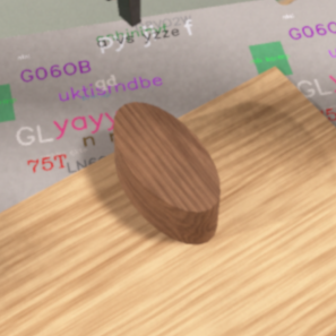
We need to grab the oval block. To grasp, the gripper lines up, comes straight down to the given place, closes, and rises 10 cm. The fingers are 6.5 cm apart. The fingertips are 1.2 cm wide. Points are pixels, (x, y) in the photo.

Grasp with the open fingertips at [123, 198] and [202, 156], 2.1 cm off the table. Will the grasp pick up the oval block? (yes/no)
yes
